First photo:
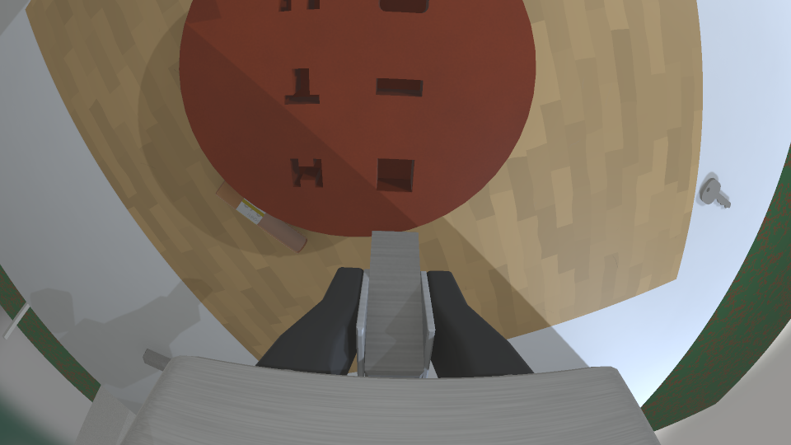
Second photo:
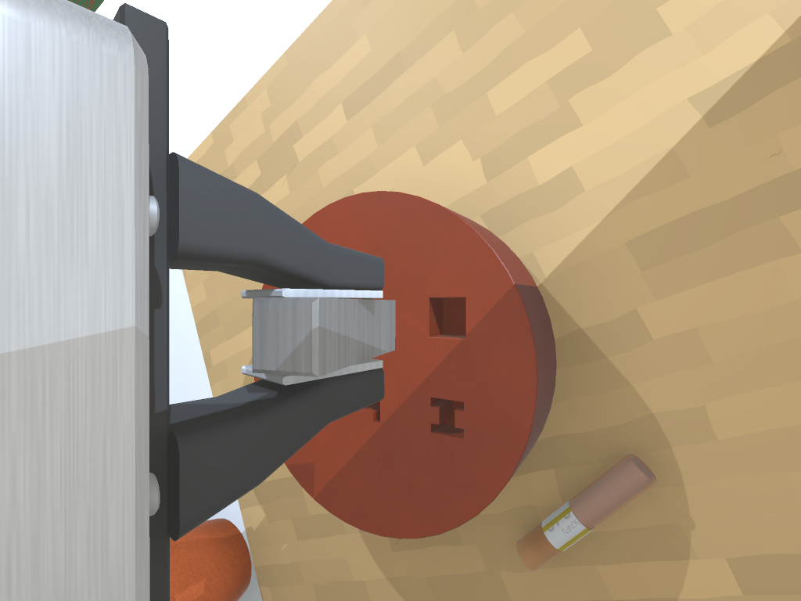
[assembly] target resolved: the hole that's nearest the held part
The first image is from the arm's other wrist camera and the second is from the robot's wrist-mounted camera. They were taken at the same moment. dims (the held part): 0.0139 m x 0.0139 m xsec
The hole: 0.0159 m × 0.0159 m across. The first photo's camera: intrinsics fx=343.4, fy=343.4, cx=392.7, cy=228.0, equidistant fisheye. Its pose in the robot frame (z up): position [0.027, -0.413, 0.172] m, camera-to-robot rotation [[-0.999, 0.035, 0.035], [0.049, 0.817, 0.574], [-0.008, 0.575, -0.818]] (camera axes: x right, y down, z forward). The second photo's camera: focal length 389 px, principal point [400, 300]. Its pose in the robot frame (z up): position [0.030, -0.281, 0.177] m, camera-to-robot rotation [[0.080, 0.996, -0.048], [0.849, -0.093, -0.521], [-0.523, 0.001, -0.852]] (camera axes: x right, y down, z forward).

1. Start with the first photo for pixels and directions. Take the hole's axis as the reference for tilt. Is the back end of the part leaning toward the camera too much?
No
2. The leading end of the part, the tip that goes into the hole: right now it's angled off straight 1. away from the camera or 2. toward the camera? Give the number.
2
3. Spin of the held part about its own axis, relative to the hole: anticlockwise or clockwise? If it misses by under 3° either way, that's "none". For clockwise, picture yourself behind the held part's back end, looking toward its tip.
none
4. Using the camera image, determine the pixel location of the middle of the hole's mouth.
[394, 175]
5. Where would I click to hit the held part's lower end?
[394, 243]
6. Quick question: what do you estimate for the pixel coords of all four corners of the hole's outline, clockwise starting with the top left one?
[377, 158], [414, 160], [411, 192], [376, 190]
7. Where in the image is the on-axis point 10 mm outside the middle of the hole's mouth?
[394, 186]
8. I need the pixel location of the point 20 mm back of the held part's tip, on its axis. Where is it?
[393, 299]
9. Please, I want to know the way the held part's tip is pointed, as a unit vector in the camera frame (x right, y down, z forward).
[0.01, -0.76, 0.66]
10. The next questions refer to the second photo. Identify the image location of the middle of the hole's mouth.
[446, 317]
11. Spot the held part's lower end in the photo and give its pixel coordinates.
[373, 324]
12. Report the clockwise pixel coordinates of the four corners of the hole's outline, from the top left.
[428, 297], [465, 297], [465, 339], [428, 337]
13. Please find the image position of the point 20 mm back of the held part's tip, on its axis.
[342, 328]
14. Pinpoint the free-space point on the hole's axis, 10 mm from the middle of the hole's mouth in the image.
[435, 318]
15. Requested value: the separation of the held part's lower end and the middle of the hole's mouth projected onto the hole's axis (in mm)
49.2
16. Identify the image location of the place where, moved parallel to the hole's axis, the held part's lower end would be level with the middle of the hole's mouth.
[445, 317]
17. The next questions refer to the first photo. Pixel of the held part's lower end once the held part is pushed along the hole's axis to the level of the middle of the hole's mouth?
[394, 174]
